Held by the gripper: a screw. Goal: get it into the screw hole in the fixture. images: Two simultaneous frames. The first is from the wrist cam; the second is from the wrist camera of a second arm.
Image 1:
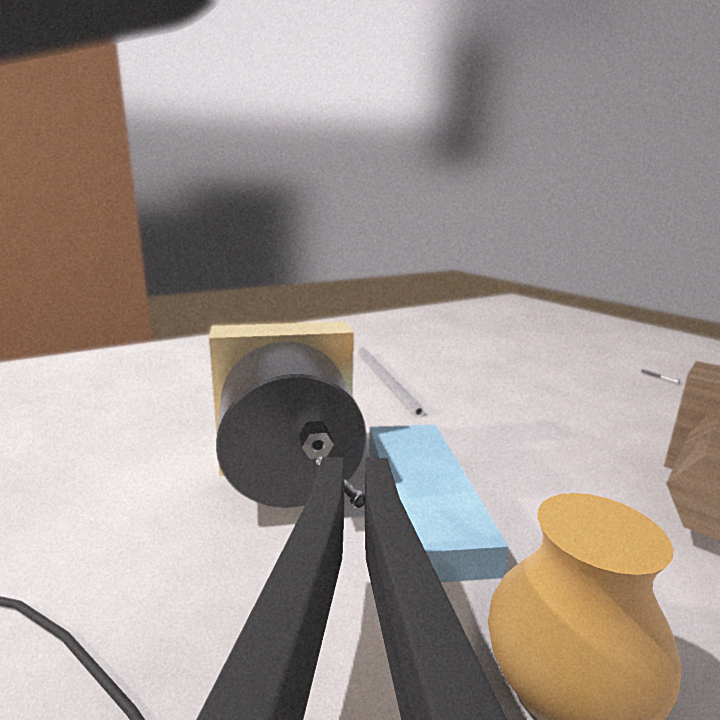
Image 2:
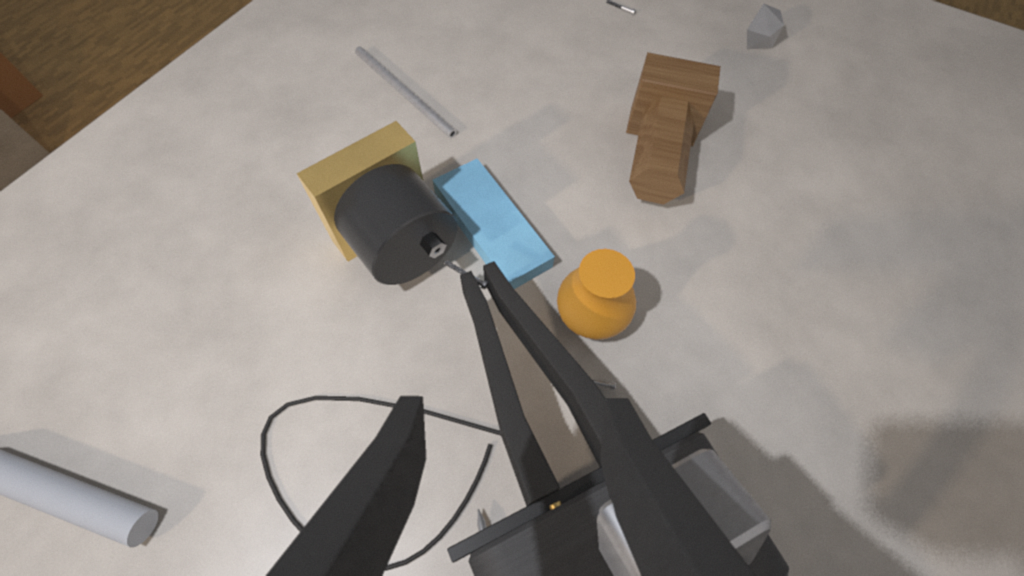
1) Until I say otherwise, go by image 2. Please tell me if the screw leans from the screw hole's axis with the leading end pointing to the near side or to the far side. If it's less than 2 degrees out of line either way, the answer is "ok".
Near side
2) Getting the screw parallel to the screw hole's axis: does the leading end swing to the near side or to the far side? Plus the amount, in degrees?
Far side, 5 degrees
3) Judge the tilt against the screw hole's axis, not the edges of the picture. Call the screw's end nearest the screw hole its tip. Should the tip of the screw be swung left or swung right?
It should be swung right.
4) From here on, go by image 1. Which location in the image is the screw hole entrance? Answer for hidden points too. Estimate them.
(318, 446)
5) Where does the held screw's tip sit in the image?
(319, 460)
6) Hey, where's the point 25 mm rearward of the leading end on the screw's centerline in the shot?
(359, 500)
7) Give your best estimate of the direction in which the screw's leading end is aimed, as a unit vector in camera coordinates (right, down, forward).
[-0.51, -0.28, 0.81]
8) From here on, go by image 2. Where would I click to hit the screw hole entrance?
(438, 250)
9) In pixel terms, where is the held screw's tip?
(445, 262)
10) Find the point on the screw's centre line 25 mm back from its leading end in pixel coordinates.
(485, 285)
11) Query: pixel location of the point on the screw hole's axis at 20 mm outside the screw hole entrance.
(460, 276)
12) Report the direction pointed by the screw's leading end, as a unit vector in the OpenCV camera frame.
[-0.84, -0.49, 0.24]
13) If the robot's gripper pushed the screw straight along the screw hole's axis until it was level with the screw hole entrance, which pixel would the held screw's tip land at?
(437, 252)
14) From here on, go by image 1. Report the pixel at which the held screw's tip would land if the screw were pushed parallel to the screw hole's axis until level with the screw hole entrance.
(316, 448)
